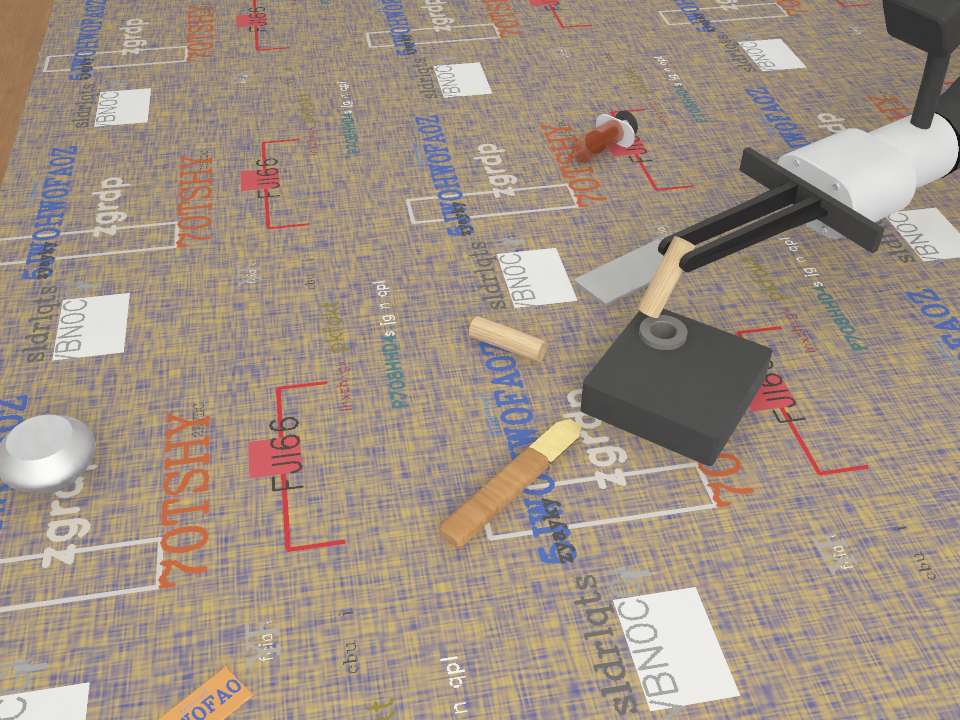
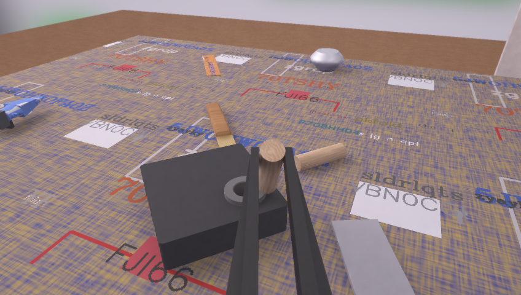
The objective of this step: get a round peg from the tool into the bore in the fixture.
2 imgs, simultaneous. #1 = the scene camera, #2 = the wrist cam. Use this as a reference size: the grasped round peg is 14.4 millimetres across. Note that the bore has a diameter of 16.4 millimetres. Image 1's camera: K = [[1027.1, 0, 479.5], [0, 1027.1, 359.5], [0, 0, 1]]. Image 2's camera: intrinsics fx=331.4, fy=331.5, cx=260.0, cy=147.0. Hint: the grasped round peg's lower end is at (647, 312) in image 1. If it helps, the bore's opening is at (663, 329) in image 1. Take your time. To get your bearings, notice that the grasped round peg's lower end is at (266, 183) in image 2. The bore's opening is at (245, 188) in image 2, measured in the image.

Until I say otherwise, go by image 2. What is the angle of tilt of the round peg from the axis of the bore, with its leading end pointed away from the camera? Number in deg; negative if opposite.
30
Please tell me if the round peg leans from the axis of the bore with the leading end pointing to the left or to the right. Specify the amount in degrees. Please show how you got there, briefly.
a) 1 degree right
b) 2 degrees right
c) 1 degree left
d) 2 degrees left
Leading end at (266, 183)
30 mm back along its center line: (270, 165)
If it were straight, that would be at (267, 146)
The difference has a component of 1.9 px to the right
At about 1.59 px/mm, that's 1.9 / 1.59 = 1.2 mm
Its back end leans asin(1.2 / 30) = 2° that way, so its leading end points to the left
Answer: d
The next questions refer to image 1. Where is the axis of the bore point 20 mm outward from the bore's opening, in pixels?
(667, 304)
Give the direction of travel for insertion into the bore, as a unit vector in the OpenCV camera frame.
[-0.01, 0.74, 0.67]
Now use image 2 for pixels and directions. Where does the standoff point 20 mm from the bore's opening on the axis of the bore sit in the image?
(244, 164)
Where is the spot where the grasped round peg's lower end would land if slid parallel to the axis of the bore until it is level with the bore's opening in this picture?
(266, 188)
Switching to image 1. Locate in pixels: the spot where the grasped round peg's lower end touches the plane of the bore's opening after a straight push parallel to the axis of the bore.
(647, 317)
